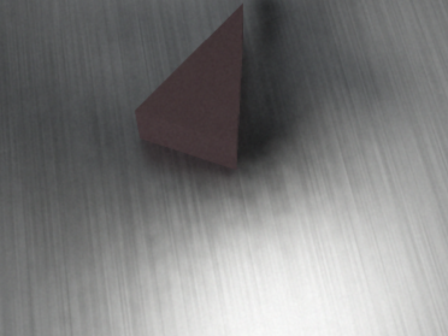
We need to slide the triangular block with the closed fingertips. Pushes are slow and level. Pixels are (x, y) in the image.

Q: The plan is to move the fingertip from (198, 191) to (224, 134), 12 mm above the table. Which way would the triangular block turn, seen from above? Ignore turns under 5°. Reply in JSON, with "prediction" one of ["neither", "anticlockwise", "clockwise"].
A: {"prediction": "anticlockwise"}
